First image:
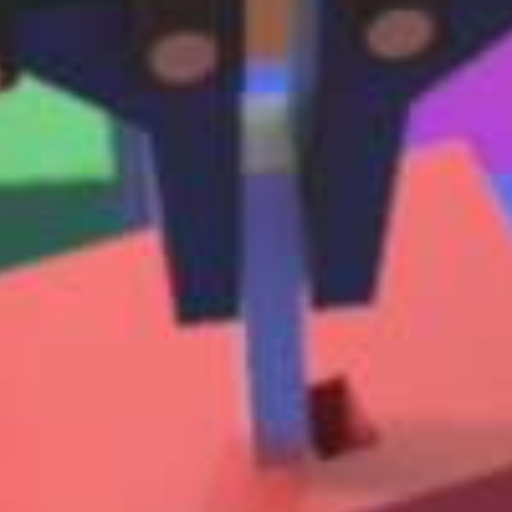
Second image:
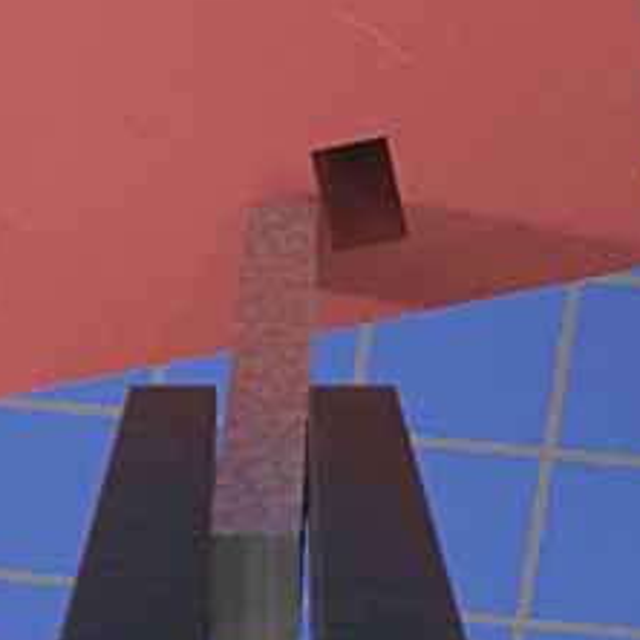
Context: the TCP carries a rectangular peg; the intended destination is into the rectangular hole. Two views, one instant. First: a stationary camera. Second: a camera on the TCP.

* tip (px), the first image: [274, 431]
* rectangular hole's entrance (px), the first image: [332, 417]
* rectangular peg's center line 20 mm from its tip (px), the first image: [265, 264]
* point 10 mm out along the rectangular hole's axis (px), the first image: [336, 334]
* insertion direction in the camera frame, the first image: [0.00, 0.51, 0.86]
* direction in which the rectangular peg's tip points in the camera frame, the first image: [0.05, 0.49, 0.87]
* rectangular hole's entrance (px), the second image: [360, 195]
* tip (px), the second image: [284, 248]
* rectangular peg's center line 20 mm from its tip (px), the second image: [269, 425]
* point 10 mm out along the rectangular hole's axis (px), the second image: [367, 269]
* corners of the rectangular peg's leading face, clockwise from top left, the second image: [250, 200], [317, 202], [317, 296], [250, 294]
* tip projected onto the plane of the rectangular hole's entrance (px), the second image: [283, 230]
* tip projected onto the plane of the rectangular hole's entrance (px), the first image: [273, 451]

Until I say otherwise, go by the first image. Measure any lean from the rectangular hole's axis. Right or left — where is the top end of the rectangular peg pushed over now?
It is pushed over to the left.

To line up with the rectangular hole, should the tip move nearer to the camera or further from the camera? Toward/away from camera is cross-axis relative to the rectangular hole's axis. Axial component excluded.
further

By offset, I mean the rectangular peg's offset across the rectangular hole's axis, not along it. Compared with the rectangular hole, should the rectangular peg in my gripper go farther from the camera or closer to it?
It should go farther from the camera.

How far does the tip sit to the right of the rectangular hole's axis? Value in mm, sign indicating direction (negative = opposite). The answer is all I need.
-5

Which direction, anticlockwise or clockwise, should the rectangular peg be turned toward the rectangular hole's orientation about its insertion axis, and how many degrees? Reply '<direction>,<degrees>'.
anticlockwise,13

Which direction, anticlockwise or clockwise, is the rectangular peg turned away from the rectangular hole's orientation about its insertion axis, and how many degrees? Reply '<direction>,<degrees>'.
clockwise,13

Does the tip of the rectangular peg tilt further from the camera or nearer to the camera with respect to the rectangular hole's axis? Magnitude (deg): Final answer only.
further, 1°
